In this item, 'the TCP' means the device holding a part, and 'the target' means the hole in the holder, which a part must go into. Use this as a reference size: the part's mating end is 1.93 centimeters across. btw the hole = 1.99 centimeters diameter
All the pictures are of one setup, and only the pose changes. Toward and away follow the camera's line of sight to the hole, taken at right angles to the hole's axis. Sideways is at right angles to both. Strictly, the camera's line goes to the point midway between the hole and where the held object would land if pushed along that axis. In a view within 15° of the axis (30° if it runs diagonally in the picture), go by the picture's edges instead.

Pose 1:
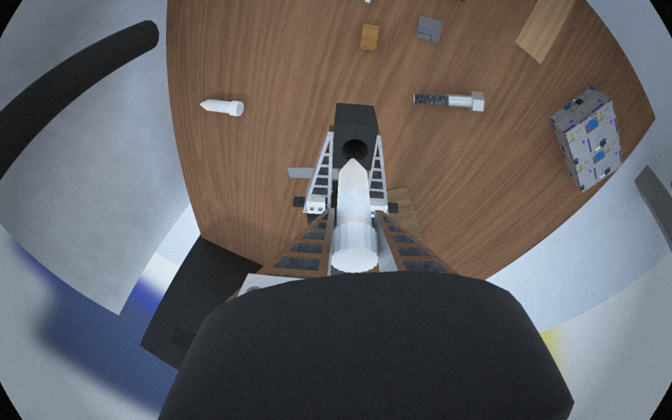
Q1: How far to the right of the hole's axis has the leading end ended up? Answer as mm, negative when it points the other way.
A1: -1.8

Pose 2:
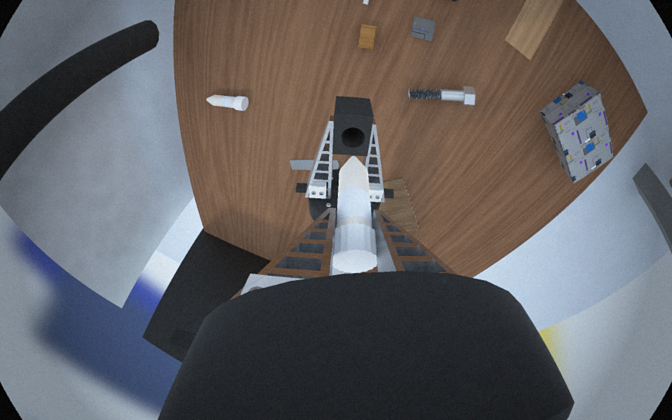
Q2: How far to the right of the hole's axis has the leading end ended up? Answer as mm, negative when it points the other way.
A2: 0.0

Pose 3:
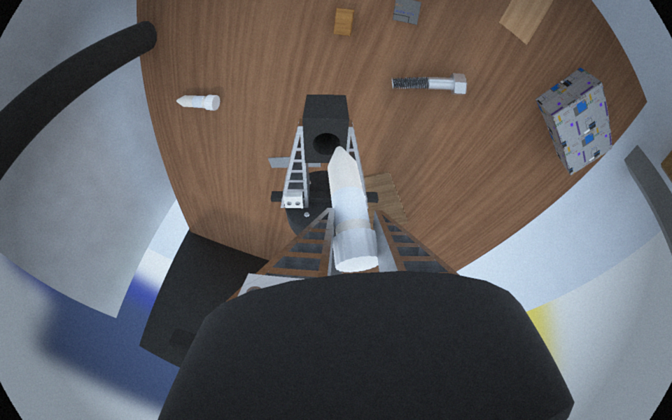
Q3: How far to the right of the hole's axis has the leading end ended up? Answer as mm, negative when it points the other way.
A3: +8.7

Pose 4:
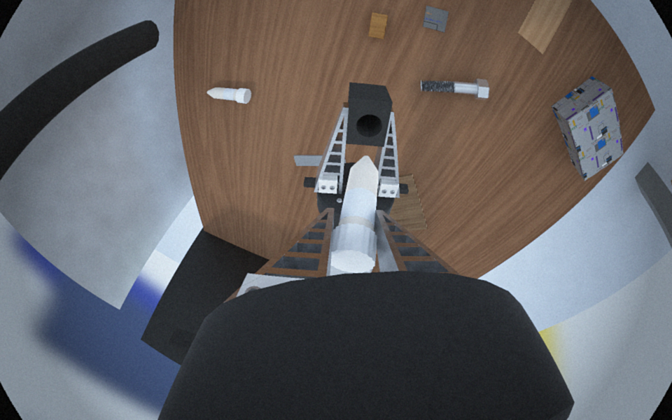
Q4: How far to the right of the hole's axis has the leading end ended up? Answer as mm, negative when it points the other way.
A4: -5.0

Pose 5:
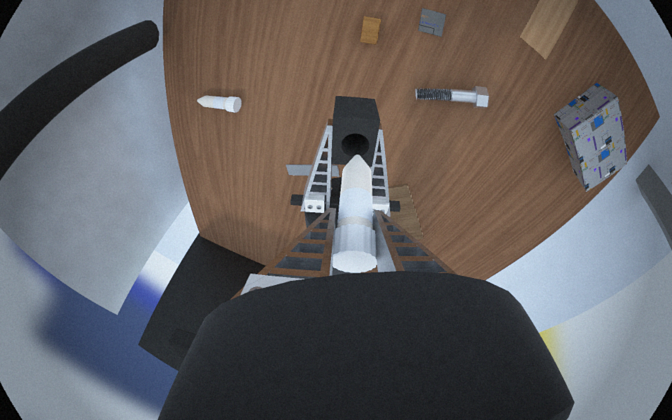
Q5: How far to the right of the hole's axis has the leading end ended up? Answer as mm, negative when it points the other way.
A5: +1.2

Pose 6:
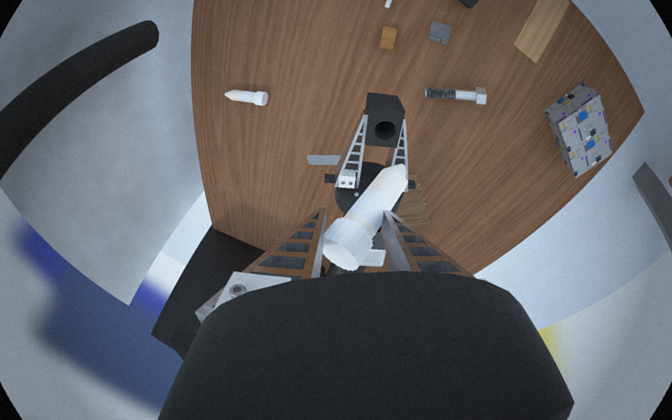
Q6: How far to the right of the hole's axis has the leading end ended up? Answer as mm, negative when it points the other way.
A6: +5.8

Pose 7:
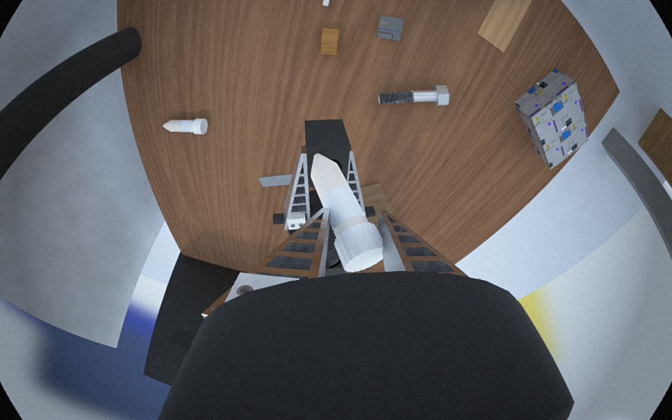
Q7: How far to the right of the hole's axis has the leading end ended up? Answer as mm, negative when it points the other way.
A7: -7.2

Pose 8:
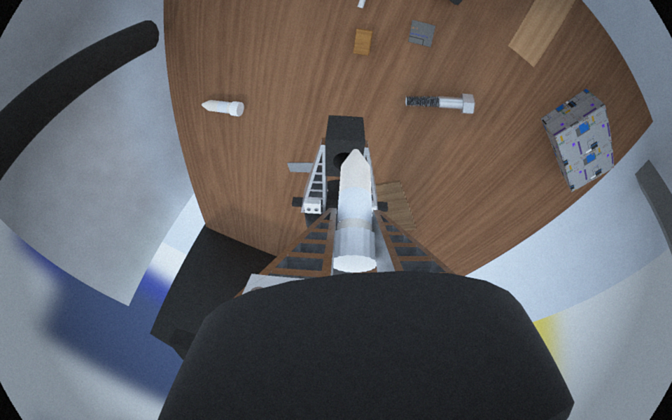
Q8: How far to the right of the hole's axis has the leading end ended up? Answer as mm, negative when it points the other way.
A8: +8.2
